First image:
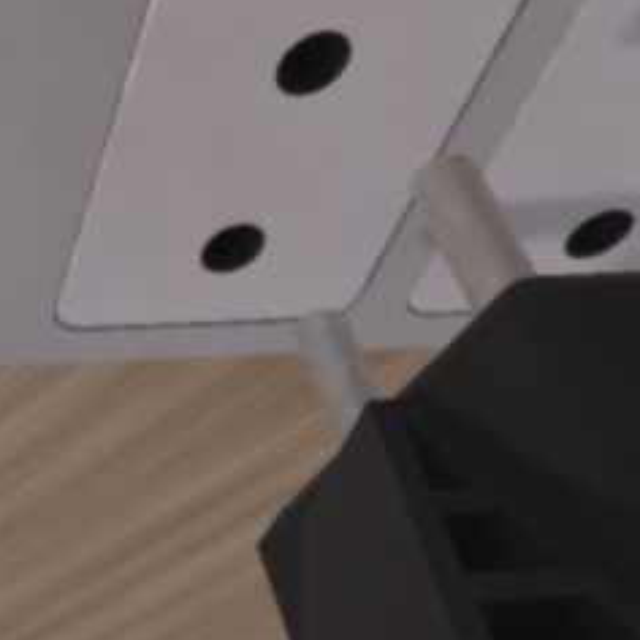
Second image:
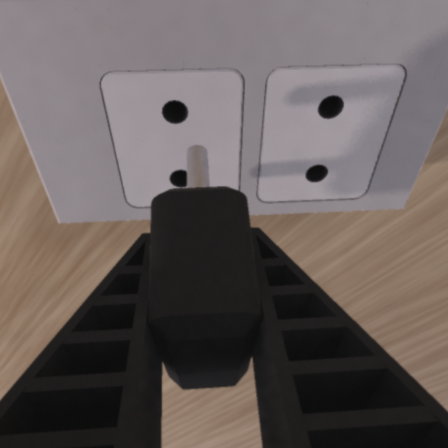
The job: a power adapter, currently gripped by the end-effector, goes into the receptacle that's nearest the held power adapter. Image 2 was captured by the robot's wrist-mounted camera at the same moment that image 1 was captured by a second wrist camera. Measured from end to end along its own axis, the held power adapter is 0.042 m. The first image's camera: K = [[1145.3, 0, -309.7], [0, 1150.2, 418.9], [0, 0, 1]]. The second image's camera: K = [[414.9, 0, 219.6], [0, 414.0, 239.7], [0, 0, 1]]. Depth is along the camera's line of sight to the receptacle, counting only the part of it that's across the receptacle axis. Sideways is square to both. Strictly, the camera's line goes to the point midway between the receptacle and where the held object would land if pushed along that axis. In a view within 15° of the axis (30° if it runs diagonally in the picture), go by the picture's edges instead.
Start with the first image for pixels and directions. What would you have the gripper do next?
Tilt the power adapter's tail end 8.1° right and 9.0° towards the camera, pivoting on its leading end. Shift the power adapter 2.4 mm left and 4.1 mm towards the camera. Then guide it straight in.

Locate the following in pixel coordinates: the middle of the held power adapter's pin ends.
(372,251)

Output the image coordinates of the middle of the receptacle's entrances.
(270,162)

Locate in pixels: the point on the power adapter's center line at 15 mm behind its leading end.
(446,408)

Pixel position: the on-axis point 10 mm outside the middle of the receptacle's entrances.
(319,234)

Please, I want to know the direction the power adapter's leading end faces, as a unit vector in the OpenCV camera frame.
[-0.07, -0.86, 0.51]

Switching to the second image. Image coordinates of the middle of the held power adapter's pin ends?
(198,179)

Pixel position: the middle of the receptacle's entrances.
(178,147)

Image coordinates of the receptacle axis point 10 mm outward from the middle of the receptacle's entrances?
(177,173)

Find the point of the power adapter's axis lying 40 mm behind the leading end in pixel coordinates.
(207,356)

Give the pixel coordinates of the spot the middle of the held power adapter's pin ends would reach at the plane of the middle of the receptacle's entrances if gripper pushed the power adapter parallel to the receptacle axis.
(197,151)

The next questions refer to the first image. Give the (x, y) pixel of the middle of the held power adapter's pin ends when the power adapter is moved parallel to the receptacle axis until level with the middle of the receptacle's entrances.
(315,173)
